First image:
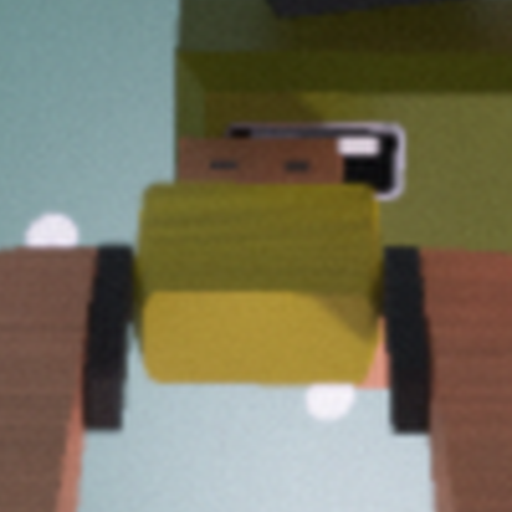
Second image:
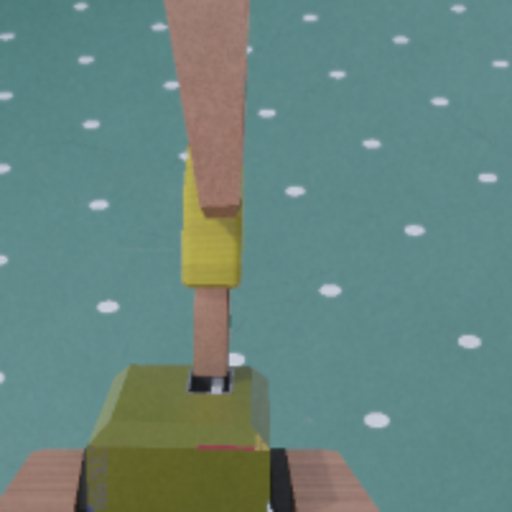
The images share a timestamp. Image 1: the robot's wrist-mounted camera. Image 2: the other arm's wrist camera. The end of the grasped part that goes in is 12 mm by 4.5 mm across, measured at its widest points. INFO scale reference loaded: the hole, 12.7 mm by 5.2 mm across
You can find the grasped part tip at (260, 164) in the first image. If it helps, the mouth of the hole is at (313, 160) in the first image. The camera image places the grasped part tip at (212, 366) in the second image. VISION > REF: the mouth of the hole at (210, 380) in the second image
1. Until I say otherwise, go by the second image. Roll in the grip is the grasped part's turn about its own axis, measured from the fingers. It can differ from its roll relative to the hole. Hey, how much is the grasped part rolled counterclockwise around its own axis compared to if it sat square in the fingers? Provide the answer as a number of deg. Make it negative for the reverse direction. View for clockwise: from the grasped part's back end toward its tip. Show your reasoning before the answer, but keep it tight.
Across its tip, its midline runs from (195, 365) to (228, 366)
Square in the fingers, that would run from (195, 365) to (228, 366)
So it's rolled about 0°
So: 0
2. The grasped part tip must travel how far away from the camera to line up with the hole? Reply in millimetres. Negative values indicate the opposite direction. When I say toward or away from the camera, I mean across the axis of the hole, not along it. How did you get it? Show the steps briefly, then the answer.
The second image: tip at (212, 366), hole at (210, 380)
The first image: tip at (260, 164), hole at (313, 160)
Let g be the gap along the axis, d the offset away from the second image's camera, and s the offset to the right in the second image
s ≈ 0.2 mm
In the second image it looks 2.0 mm out along the axis: 0.97 g + 0.25 d = 2.0
In the first image it looks -4.0 mm across the axis (right is positive): -1.0 d + 0.02 s = -4.0
Solving: g = 1.0 mm, d = 4.0 mm
So: -4.0
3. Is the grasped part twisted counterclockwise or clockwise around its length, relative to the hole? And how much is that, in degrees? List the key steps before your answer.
Across its tip, its midline runs from (195, 365) to (228, 366)
Matched to the hole, that would run from (195, 365) to (228, 366)
So it's rolled about 0°
So: 0°
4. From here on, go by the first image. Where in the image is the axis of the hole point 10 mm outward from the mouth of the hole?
(315, 213)
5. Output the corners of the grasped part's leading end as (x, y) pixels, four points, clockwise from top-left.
(180, 135), (341, 137), (340, 193), (180, 191)
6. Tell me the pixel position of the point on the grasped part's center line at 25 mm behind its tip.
(257, 308)
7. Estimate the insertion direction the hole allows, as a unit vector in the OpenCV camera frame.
[0.00, -0.29, 0.96]
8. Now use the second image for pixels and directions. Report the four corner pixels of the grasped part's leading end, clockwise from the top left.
(197, 355), (229, 356), (227, 377), (193, 376)
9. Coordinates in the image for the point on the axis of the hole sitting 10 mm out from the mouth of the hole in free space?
(211, 305)
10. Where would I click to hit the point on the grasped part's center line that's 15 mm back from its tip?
(213, 255)
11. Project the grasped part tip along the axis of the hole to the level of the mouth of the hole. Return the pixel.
(211, 373)
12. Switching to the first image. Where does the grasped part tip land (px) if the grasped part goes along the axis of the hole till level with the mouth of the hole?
(260, 159)
